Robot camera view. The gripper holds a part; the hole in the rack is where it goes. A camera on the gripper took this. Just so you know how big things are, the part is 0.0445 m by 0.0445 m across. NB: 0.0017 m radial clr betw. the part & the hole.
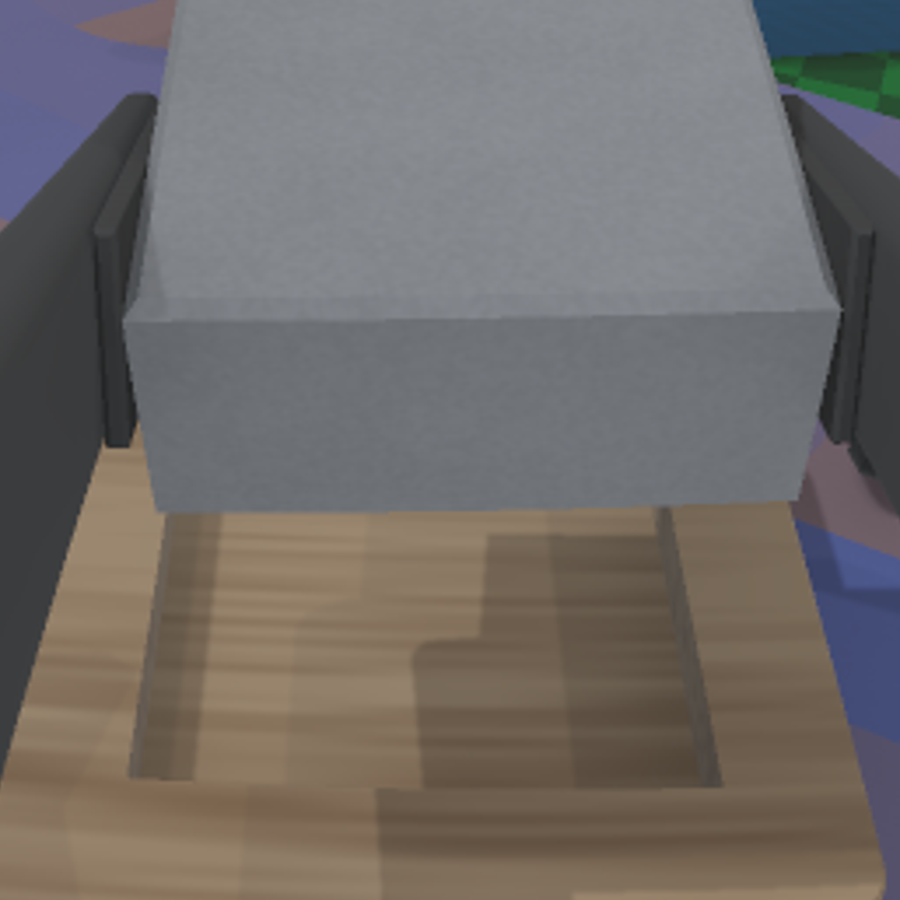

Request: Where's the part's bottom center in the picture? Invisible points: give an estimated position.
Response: [468, 297]
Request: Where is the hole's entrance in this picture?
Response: [422, 582]
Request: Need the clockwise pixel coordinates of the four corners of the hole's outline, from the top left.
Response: [181, 408], [653, 420], [723, 787], [126, 778]
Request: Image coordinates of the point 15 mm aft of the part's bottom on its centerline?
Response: [470, 147]
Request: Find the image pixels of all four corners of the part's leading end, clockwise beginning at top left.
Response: [218, 133], [698, 126], [779, 499], [173, 510]
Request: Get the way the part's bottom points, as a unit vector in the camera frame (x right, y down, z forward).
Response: [0.02, 0.78, 0.62]
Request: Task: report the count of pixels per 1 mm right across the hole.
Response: 11.1
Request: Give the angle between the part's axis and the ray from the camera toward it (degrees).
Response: 46
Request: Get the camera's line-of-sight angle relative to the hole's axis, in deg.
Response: 46
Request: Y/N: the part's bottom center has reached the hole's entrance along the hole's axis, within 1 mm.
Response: No
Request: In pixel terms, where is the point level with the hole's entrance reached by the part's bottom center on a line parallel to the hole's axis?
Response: [445, 590]
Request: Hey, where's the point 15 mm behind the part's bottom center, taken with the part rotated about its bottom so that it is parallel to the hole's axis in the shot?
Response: [480, 130]
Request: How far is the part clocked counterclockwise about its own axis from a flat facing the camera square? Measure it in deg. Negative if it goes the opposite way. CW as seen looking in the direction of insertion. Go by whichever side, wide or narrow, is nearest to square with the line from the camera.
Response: 3
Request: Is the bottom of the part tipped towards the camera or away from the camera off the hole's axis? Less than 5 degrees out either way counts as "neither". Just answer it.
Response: Away
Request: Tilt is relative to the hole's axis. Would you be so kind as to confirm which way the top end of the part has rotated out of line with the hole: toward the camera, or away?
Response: Toward
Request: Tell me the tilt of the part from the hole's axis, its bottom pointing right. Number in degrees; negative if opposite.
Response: 2
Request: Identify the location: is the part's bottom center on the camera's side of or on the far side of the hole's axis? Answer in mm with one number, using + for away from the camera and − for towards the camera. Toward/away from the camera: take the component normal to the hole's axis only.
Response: -1
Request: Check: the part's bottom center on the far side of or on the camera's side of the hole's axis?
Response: Camera's side
